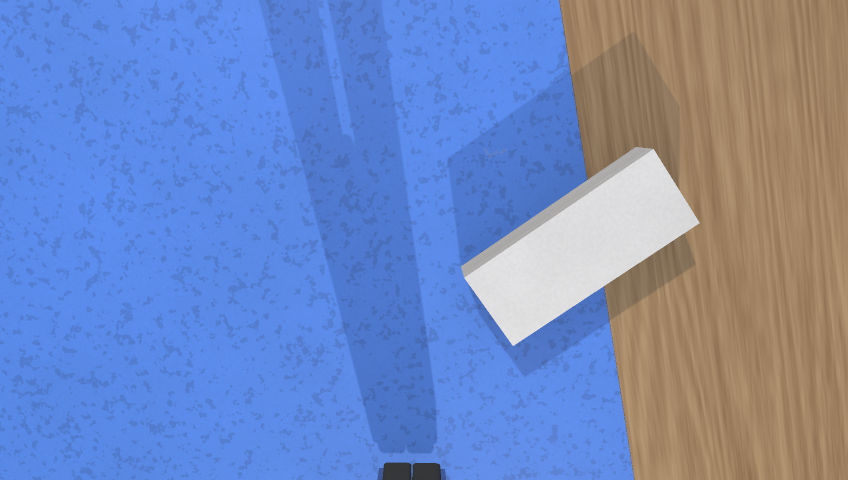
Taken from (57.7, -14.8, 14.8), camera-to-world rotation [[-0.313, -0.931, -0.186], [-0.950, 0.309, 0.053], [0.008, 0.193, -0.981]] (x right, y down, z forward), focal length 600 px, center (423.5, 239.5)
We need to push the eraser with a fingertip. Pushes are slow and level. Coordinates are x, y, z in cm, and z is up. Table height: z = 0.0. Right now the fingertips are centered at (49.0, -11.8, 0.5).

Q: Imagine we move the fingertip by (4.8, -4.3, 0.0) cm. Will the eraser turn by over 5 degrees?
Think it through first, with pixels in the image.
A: The push goes from (411, 477) to (516, 260).
In the image, it goes mostly up.
The center of mass is at (574, 245).
The push's line passes left of the center of mass.
Pushing up, left of the center of mass, turns it clockwise.
Answer: Yes
